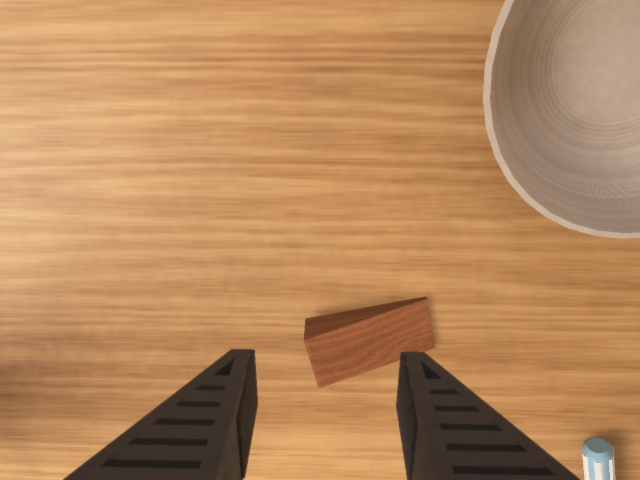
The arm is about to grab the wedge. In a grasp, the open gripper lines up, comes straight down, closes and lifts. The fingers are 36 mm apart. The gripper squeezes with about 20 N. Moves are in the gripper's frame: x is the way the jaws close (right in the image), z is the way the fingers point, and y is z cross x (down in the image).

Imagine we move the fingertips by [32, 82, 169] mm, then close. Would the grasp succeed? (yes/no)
no

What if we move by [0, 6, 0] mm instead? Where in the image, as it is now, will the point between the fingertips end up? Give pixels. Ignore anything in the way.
[326, 397]

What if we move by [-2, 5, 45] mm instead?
[323, 298]

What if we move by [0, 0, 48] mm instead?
[328, 282]

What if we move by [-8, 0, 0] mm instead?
[297, 377]
